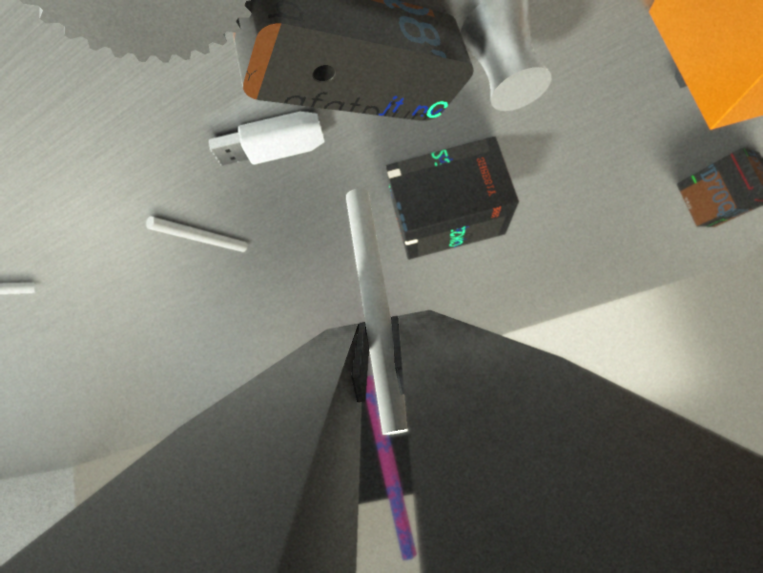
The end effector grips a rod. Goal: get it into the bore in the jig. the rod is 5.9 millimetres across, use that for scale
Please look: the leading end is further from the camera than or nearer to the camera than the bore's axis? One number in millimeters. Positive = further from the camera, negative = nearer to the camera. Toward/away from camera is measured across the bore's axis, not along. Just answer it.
-6
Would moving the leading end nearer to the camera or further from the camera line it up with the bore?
Further
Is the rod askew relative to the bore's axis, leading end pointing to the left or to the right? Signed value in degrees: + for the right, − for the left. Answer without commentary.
+4
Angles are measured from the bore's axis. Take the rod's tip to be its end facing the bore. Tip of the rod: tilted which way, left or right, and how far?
4° to the right
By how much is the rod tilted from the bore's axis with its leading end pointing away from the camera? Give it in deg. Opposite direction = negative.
+6
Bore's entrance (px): (324, 74)
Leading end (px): (357, 195)
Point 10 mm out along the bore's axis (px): (331, 102)
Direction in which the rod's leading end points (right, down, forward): [-0.16, -0.91, 0.38]
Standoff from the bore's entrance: 43 mm
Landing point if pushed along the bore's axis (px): (323, 58)
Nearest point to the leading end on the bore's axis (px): (357, 206)
